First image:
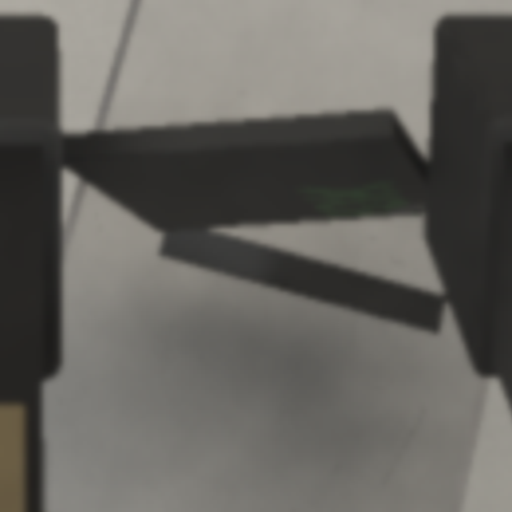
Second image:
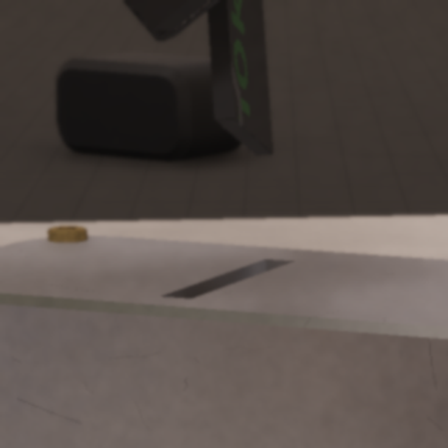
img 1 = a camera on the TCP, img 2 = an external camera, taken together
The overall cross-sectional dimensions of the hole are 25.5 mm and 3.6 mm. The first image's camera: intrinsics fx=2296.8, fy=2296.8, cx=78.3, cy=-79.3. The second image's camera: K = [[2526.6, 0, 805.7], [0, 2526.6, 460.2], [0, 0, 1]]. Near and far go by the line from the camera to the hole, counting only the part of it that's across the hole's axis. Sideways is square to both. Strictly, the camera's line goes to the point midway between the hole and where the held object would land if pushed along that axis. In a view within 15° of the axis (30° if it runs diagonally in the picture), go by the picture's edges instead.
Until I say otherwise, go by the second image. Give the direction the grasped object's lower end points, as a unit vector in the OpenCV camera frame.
[0.08, 1.00, -0.03]
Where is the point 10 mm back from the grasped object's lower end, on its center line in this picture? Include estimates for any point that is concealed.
[239, 46]
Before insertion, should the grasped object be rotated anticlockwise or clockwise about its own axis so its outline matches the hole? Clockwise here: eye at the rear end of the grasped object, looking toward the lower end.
clockwise
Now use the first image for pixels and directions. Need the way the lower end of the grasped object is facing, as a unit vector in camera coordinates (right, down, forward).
[0.26, 0.28, 0.92]
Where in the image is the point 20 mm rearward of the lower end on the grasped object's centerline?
[253, 166]
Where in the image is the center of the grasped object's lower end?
[300, 211]
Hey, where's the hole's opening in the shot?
[302, 275]
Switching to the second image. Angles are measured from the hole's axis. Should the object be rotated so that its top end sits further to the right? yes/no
yes
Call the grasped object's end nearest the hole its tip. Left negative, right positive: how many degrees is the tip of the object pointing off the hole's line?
2°
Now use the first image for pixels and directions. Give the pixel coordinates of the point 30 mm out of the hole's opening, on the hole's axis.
[343, 181]
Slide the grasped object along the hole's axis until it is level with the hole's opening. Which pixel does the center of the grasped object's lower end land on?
[282, 256]
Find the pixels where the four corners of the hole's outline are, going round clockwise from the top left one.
[167, 217], [448, 295], [439, 335], [156, 255]
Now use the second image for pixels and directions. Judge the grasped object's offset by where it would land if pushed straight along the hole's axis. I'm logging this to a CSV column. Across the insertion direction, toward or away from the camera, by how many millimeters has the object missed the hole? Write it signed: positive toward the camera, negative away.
-1.3
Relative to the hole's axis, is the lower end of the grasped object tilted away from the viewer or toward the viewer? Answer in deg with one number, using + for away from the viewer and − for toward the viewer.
-17
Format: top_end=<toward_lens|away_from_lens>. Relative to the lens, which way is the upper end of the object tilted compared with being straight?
top_end=away_from_lens
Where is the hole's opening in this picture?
[230, 278]
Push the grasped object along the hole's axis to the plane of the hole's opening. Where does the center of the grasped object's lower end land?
[248, 275]
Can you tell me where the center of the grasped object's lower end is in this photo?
[245, 138]
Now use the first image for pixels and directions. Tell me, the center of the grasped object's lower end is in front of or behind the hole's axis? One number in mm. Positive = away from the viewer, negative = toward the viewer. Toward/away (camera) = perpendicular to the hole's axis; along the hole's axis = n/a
0.9
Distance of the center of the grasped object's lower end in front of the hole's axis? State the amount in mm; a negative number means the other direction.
-0.9
